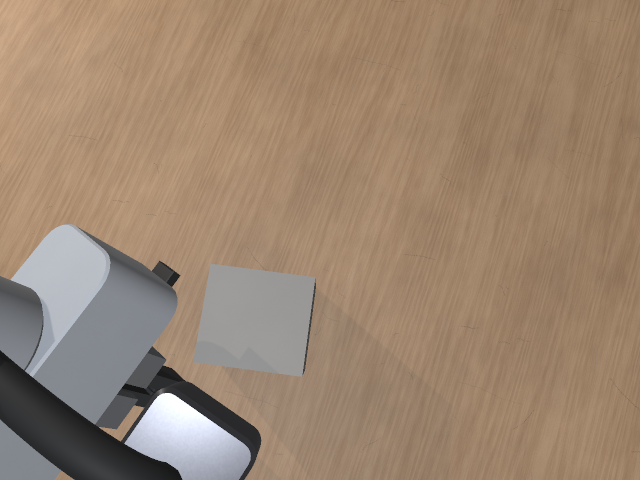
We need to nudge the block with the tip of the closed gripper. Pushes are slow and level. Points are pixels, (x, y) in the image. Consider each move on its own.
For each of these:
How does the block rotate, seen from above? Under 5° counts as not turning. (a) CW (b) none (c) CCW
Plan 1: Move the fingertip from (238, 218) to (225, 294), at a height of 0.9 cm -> c
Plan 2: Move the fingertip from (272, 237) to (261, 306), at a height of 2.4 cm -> b
